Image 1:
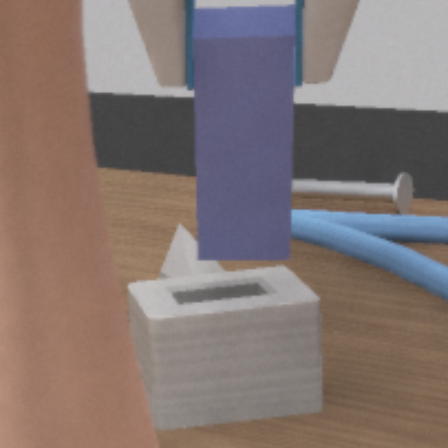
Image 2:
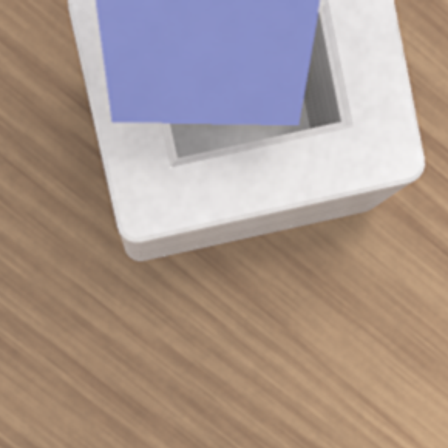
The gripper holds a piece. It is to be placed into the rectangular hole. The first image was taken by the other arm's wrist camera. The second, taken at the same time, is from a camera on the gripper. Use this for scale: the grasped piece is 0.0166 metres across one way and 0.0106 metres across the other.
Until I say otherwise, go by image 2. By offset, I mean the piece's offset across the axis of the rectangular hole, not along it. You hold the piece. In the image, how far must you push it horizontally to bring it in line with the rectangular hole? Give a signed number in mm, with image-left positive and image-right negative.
-5 mm
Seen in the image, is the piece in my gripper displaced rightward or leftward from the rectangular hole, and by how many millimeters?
Leftward, 5 mm
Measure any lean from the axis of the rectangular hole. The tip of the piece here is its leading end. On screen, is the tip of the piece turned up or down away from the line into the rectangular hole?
down
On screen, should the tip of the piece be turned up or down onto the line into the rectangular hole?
up
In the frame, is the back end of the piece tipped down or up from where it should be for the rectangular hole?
up
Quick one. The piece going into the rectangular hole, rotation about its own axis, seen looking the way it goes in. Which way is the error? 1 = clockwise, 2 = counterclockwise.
1
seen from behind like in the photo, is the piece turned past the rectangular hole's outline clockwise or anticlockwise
clockwise
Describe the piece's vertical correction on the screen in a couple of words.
Move it up
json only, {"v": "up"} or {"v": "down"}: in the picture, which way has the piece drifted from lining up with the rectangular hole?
{"v": "down"}
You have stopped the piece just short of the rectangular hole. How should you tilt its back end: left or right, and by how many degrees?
Right, 1.9°
